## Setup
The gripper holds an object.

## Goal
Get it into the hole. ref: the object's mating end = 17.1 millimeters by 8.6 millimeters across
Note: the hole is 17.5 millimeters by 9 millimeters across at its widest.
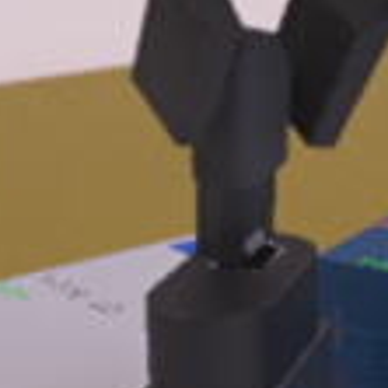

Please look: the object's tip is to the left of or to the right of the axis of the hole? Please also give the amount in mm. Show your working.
Tip at (239, 243), hole at (249, 256)
Gap along the axis ≈ 2.3 mm
Pushed straight in, it lands at (239, 255)
Its miss has a component of 10.4 px to the left
Scale that way ≈ 5.31 px/mm
Offset = 10.4 / 5.31 = 2.0 mm
Answer: Left, 2.0 mm
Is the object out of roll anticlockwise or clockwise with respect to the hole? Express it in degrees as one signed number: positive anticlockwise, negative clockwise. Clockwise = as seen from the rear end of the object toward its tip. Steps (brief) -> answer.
Across its tip, its midline runs from (219, 238) to (259, 249)
Matched to the hole, that would run from (217, 239) to (261, 247)
So it's rolled about 10° clockwise
Answer: -10
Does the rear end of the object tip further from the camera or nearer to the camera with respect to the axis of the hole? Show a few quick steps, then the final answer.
If it were straight, the object would be seen about 72° from end-on
It's seen about 63° from end-on
Its rear end leans 72 - 63 = 9° nearer to the camera, so its tip points further from the camera
Answer: Nearer
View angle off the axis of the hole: 72°
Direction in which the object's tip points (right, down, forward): [-0.02, 0.82, 0.57]
